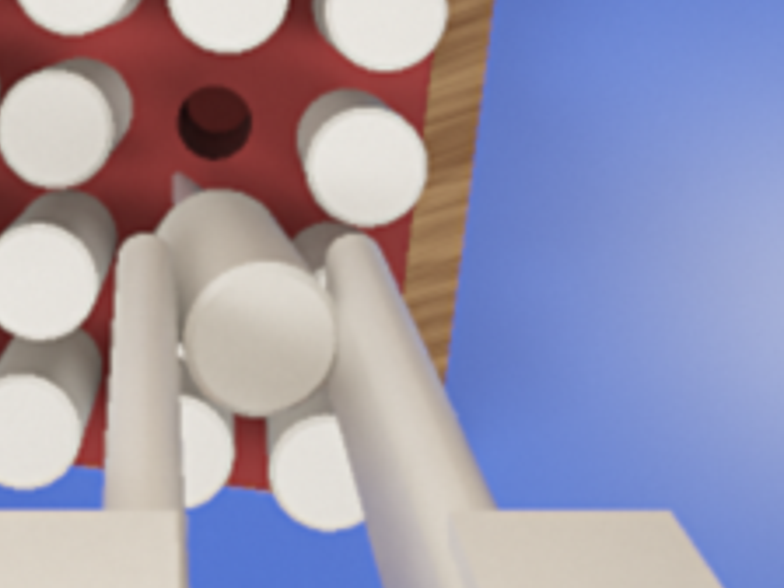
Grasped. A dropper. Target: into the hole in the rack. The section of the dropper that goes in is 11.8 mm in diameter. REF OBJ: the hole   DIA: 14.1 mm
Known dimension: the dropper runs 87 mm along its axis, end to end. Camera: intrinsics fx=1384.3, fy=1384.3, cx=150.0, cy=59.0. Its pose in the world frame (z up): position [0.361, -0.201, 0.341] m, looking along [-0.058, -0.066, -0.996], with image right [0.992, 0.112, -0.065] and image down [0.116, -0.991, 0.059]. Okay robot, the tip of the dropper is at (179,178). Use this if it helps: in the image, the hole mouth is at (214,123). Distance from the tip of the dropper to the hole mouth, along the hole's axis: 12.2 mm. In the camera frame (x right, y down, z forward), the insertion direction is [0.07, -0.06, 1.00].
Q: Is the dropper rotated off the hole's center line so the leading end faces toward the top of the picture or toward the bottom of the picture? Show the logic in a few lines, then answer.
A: Leading end at (179,178)
50 mm back along its center line: (219,255)
If it were straight, that would be at (163,229)
The difference has a component of 26.1 px toward the bottom of the picture
At about 6.93 px/mm, that's 26.1 / 6.93 = 3.8 mm
Its tail end leans asin(3.8 / 50) = 4° that way, so its leading end points toward the top of the picture
Final answer: Up
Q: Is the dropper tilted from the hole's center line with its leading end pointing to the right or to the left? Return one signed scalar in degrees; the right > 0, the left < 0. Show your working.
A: Leading end at (179,178)
50 mm back along its center line: (219,255)
If it were straight, that would be at (163,229)
The difference has a component of 55.2 px to the right
At about 6.99 px/mm, that's 55.2 / 6.99 = 7.9 mm
Its tail end leans asin(7.9 / 50) = 9° that way, so its leading end points to the left
Final answer: -9
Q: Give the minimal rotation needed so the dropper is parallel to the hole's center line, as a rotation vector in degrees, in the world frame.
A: [-3, -10, 0]
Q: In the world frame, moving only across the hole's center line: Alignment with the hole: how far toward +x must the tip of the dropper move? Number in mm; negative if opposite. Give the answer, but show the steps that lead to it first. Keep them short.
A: Move to the right ≈ 6.0 mm, along [0.99, 0.11, 0.00]
Move toward the bottom of the picture ≈ -8.8 mm, along [0.11, -0.99, 0.00]
x: 6.0 × 0.99 + -8.8 × 0.11 = 5.0 mm
Final answer: +5.0
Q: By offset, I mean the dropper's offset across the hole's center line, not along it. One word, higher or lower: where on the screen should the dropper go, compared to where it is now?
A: higher
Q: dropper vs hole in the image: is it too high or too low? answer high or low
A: low
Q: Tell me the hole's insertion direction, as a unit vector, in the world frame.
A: [0.00, 0.00, -1.00]
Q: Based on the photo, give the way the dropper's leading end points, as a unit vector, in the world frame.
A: [-0.17, 0.06, -0.98]
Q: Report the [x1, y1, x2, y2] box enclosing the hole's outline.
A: [176, 85, 252, 160]
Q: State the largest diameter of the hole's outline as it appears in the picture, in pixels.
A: 75
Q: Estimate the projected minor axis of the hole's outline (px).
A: 74
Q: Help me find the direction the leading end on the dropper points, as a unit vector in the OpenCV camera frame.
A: [-0.09, -0.13, 0.99]
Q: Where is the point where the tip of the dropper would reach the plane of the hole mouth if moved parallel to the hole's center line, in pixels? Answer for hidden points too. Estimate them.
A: (182,169)
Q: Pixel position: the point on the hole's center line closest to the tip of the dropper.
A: (213,130)
